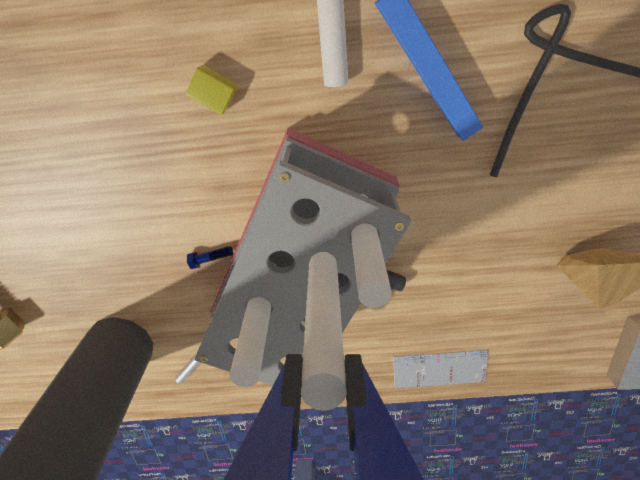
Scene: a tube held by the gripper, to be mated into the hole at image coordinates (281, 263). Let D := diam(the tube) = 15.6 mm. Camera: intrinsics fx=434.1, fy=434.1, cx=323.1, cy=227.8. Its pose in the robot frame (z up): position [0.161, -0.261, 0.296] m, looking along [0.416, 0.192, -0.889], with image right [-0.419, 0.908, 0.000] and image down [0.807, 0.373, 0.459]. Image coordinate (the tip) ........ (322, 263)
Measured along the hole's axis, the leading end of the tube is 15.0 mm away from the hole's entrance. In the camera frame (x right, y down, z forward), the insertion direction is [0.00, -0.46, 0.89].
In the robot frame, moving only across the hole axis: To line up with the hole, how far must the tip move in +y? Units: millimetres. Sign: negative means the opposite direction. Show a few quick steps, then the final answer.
Move right ≈ -24.5 mm, along [-0.33, 0.94, 0.00]
Move away from the camera ≈ 11.2 mm, along [0.94, 0.33, 0.00]
y: -24.5 × 0.94 + 11.2 × 0.33 = -19.3 mm
Final answer: -19.3
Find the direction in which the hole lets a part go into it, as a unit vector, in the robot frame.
[0.00, 0.00, -1.00]
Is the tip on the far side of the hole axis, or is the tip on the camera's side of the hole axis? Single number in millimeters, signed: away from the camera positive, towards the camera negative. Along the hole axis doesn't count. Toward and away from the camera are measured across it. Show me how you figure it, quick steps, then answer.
Tip at (322, 263), hole at (281, 263)
Gap along the axis ≈ 15.0 mm
Pushed straight in, it lands at (323, 250)
Its miss has a component of 16.0 px towards the camera
Scale that way ≈ 1.42 px/mm
Offset = 16.0 / 1.42 = 11.3 mm
Final answer: -11.3
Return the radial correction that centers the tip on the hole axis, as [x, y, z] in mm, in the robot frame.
[18.7, -19.5, 0.0]
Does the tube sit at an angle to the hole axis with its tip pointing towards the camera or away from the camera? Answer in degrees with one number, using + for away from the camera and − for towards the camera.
7
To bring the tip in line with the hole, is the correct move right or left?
Left
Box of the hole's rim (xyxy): [267, 251, 294, 274]
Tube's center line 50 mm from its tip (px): (323, 309)
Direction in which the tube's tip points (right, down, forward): [0.00, -0.34, 0.94]
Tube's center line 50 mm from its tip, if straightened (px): (322, 320)
